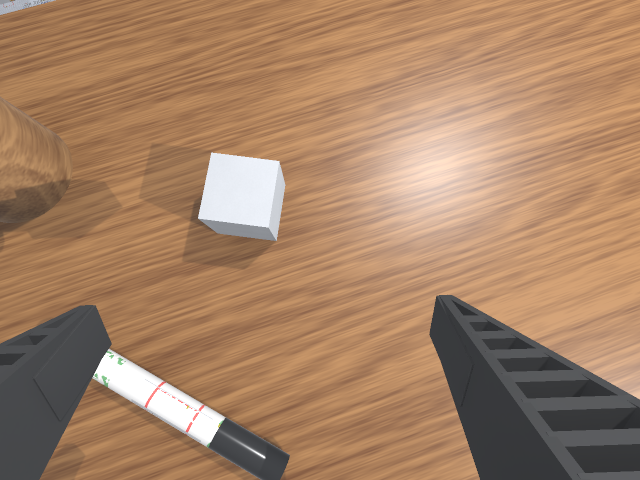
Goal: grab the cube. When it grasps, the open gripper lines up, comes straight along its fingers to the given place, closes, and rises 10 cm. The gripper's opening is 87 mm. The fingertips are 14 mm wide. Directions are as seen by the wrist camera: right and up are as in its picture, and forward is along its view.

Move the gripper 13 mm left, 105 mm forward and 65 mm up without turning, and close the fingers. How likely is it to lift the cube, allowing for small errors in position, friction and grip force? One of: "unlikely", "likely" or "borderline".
likely

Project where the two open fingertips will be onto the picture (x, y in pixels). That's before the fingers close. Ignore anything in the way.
[196, 165] and [349, 162]

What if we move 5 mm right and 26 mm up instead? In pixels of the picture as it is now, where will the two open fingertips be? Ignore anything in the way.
[120, 227] and [449, 218]

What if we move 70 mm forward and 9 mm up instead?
[197, 268] and [384, 263]

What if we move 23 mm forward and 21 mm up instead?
[147, 244] and [410, 237]
